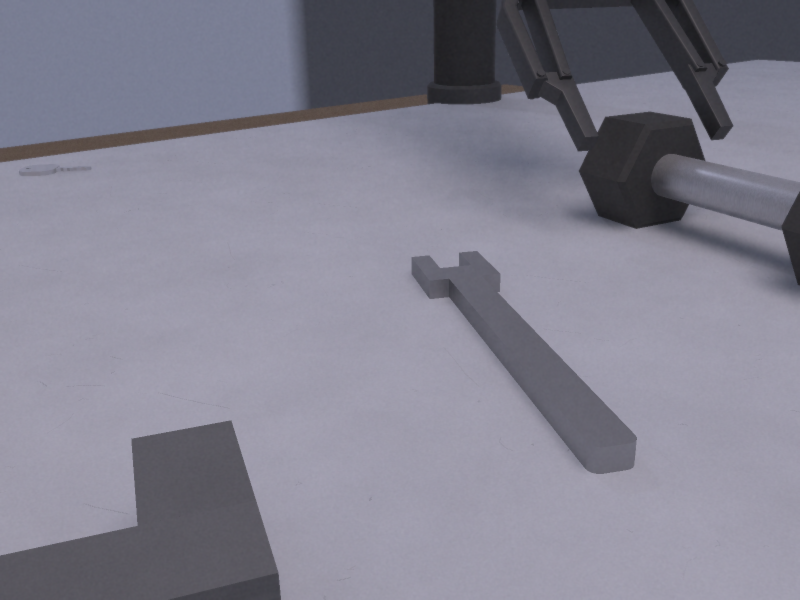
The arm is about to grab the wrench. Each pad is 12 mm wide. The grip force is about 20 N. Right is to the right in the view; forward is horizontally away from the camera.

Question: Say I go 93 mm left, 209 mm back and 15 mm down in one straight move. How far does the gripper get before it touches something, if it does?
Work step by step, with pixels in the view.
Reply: Path of the gripper's tip: [656, 138] to [552, 314]
Height above the table: 51 mm to 37 mm
Nothing is in the way.
Answer: All the way
